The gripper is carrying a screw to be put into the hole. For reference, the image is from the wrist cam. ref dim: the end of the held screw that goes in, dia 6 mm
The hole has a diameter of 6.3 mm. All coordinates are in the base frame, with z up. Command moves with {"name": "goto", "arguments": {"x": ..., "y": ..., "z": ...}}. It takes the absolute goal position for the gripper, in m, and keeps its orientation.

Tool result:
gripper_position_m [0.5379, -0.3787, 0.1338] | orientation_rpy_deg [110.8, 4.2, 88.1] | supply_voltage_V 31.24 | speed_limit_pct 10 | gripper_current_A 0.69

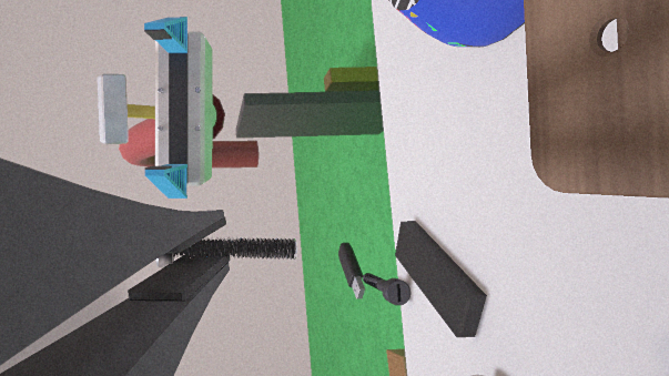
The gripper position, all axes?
[0.5379, -0.3787, 0.1338]
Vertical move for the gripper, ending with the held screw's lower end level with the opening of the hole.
{"name": "goto", "arguments": {"x": 0.5379, "y": -0.3787, "z": 0.0802}}
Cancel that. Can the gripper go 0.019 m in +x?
{"name": "goto", "arguments": {"x": 0.5569, "y": -0.3787, "z": 0.1338}}
